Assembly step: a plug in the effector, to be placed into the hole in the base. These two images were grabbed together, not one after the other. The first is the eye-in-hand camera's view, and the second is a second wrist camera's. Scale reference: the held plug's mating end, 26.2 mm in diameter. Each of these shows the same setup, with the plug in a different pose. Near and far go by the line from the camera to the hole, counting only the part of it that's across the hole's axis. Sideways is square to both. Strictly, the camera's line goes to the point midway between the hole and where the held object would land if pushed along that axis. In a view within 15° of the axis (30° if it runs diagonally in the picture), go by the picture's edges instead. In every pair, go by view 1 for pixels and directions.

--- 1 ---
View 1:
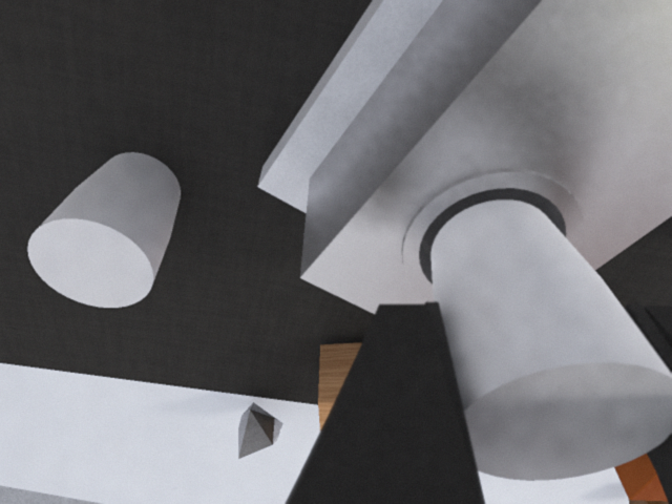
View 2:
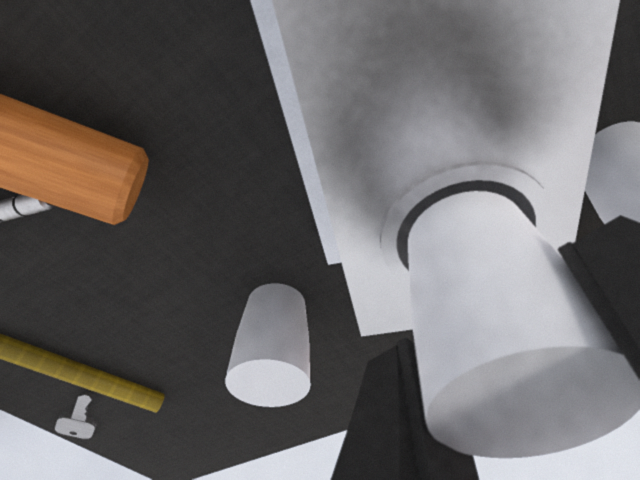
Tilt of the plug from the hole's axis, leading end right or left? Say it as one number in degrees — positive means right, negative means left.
0.0
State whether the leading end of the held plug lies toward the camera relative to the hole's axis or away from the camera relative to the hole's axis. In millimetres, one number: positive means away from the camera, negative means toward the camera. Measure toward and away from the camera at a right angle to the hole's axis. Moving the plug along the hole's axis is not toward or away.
0
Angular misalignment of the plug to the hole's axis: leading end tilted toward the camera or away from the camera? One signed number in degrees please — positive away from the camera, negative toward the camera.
0.0
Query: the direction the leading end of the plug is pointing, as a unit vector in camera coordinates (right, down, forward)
[0.00, -0.63, 0.77]

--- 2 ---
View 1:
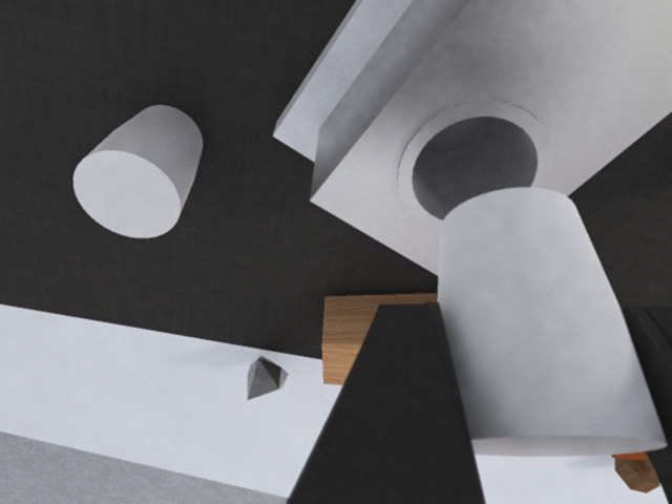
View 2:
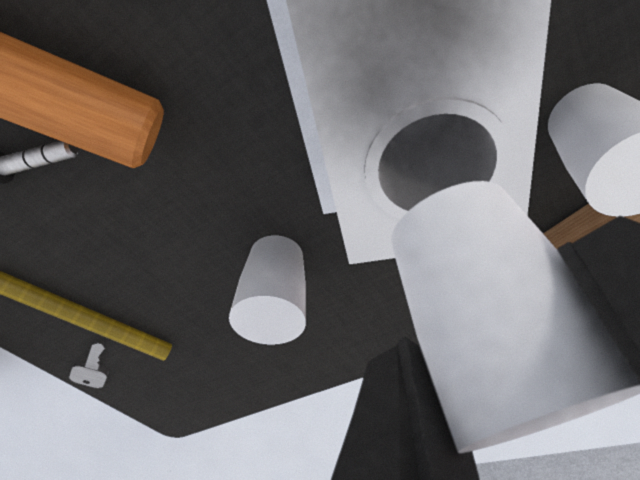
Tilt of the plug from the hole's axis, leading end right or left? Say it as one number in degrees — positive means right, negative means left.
10.4
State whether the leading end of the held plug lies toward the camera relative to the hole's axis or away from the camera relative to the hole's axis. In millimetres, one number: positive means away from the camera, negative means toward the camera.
-3
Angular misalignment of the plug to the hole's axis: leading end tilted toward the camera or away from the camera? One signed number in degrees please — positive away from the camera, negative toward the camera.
-19.5
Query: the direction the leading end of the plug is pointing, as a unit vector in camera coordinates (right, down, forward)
[0.02, -0.88, 0.48]

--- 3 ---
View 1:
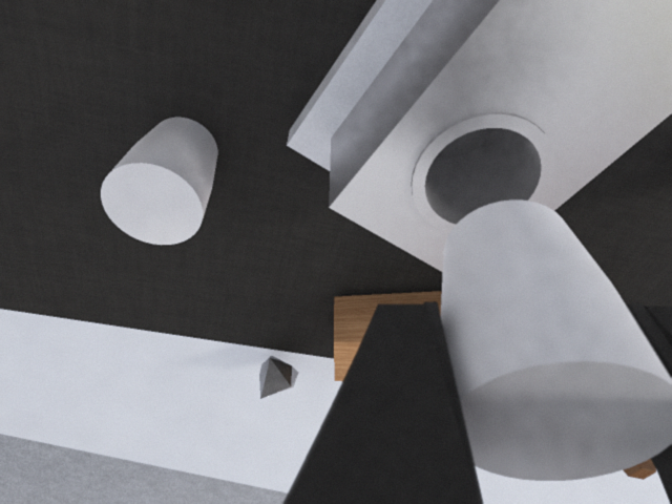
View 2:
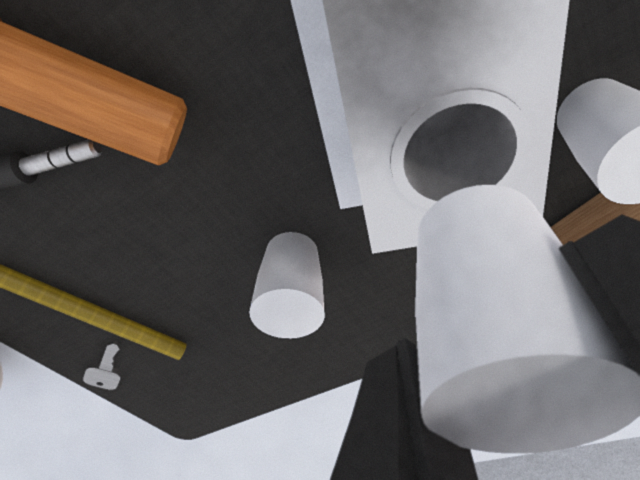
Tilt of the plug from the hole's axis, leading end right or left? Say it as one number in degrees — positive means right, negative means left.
4.3
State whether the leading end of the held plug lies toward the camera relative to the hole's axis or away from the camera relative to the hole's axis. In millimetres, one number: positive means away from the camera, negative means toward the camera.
-3
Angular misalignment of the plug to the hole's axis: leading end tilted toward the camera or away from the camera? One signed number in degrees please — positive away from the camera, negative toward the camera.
2.5
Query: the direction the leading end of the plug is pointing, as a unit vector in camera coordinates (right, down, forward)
[0.09, -0.63, 0.77]

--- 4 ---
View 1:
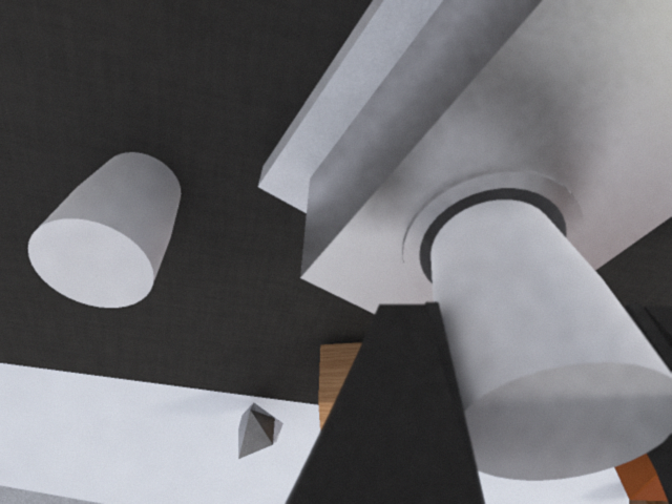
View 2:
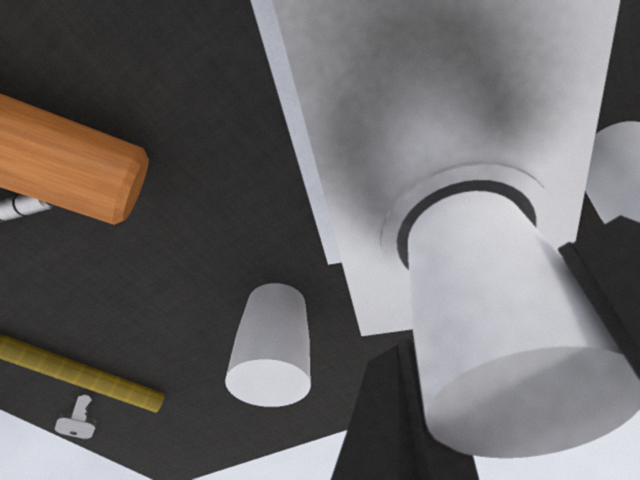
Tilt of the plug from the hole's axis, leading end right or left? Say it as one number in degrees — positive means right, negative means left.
0.0
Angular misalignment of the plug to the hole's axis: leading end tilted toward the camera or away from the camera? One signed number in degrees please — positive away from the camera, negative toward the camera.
0.0
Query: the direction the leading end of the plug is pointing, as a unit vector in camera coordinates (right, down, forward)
[0.00, -0.63, 0.77]

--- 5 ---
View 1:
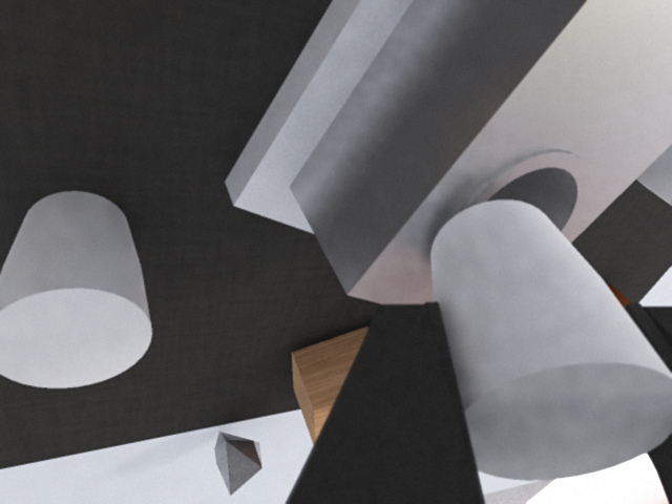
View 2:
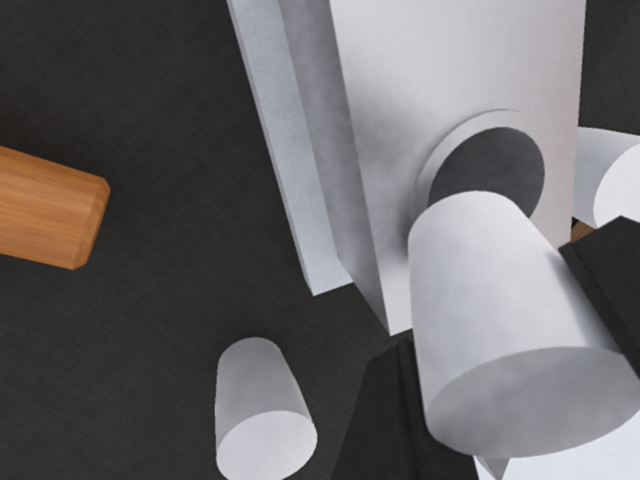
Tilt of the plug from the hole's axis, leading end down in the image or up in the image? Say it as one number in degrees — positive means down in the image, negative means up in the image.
-13.4
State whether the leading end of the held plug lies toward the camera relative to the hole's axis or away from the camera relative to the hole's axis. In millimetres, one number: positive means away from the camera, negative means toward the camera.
-7
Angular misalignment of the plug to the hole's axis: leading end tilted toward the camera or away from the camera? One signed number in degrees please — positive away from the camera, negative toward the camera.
16.9
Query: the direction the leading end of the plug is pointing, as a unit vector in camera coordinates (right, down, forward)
[0.00, -0.63, 0.77]
